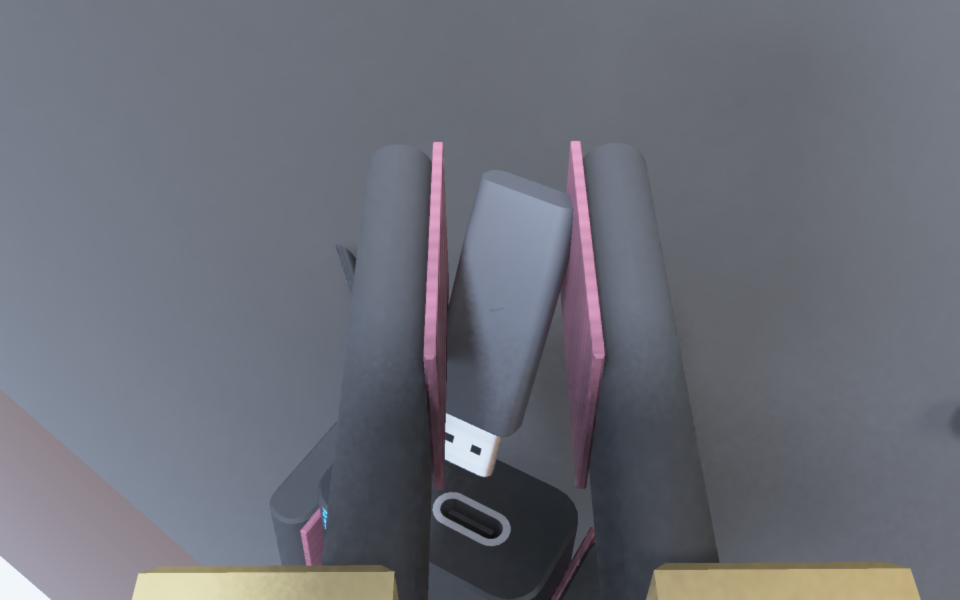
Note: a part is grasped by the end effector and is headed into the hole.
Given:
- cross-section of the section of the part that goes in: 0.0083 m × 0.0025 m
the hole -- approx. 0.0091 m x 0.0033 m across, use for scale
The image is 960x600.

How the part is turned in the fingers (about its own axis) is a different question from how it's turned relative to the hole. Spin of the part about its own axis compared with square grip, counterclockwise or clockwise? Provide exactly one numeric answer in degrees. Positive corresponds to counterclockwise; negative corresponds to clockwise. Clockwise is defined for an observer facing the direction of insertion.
-25
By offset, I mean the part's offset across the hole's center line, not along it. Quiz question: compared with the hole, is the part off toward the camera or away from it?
Toward it
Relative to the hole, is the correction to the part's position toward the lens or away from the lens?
Away from the lens
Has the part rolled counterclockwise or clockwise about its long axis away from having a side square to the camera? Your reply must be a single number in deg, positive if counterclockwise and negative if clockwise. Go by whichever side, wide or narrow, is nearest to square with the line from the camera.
-18
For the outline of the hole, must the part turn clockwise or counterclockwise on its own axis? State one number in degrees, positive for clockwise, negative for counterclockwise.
2
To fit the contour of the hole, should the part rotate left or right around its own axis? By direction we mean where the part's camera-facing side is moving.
left
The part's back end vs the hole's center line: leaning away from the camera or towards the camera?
away
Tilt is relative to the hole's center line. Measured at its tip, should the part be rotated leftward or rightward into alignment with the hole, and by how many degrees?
Rightward, 10°
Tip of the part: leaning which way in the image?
Left
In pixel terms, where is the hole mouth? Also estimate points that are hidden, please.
(471, 518)
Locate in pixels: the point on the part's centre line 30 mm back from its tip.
(519, 235)
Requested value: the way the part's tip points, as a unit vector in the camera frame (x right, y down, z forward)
[-0.22, 0.88, 0.42]
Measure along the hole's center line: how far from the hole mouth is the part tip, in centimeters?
1.46 cm
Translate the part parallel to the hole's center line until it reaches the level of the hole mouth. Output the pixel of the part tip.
(458, 528)
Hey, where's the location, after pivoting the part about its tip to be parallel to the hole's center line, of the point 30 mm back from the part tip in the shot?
(466, 279)
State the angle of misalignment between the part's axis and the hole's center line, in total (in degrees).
21 degrees
